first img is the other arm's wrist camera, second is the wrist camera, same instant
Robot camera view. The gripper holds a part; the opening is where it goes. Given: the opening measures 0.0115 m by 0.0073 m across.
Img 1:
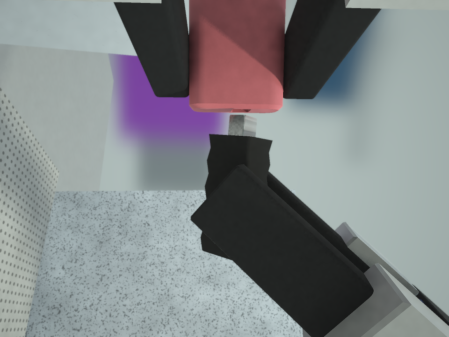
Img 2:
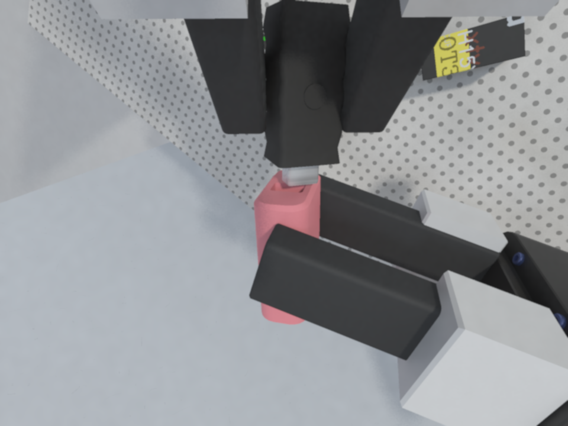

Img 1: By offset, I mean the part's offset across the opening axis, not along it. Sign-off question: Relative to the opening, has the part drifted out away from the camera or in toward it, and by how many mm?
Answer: In toward the camera, 4.3 mm
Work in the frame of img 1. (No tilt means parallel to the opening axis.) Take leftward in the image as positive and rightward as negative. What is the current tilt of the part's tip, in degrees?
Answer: -4.3°
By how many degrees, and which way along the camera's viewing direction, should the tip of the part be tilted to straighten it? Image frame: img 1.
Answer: 1.8° toward the camera
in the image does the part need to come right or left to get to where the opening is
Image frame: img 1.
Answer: left
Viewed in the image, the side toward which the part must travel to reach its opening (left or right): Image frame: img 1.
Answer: Left
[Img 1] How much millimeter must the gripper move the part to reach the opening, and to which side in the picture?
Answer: 1.3 mm to the left
